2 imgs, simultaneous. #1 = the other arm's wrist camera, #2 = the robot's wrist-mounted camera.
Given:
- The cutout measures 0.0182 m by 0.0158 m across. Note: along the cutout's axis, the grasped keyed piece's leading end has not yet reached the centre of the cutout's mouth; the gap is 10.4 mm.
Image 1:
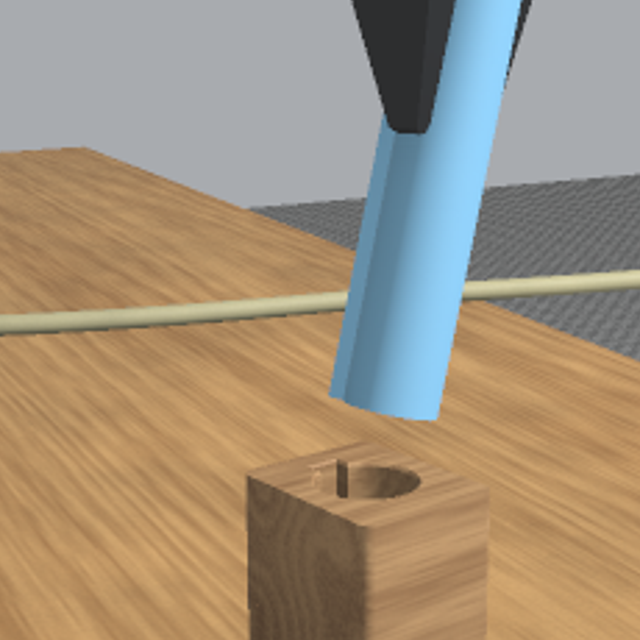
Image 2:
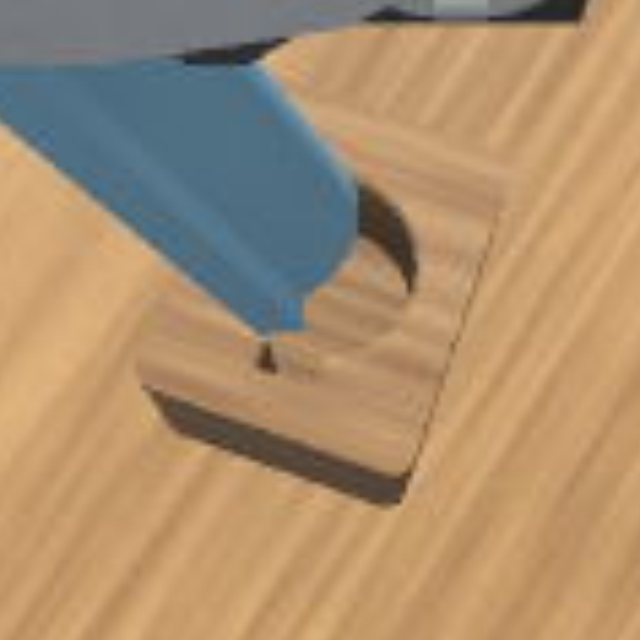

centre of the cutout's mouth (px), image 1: (365, 480)
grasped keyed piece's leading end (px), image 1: (389, 409)
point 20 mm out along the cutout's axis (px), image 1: (366, 353)
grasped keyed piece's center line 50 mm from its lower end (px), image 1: (454, 81)
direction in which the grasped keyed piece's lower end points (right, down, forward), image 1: [-0.18, 0.98, 0.09]
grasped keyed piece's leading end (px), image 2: (273, 219)
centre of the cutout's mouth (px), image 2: (325, 266)
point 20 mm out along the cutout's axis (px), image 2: (322, 212)
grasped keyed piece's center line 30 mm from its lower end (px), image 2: (147, 90)
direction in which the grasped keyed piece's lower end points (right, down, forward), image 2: [0.25, 0.36, 0.90]
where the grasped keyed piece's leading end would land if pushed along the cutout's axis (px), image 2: (278, 247)
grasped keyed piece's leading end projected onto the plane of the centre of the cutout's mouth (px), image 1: (389, 474)
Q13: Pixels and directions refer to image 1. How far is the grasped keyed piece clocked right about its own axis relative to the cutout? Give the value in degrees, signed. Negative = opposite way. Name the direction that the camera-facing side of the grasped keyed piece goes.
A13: 26
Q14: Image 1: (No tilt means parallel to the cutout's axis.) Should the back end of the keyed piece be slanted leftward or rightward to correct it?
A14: It should be slanted leftward.
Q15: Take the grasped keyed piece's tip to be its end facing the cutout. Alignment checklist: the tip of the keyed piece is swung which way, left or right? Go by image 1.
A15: left
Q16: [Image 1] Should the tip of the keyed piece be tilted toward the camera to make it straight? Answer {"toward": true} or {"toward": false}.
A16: {"toward": false}
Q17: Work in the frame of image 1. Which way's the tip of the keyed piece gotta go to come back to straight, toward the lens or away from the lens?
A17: Away
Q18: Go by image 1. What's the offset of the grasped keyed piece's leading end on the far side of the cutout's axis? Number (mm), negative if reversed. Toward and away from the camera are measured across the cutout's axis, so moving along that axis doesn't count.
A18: 2.8
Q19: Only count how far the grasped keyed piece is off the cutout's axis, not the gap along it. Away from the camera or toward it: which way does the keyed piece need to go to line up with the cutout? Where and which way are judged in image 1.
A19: toward
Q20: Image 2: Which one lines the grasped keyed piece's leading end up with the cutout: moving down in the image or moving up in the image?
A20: down
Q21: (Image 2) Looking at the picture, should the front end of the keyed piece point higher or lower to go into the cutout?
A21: higher
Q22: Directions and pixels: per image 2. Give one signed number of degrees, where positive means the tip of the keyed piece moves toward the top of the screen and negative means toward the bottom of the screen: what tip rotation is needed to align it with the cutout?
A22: 4
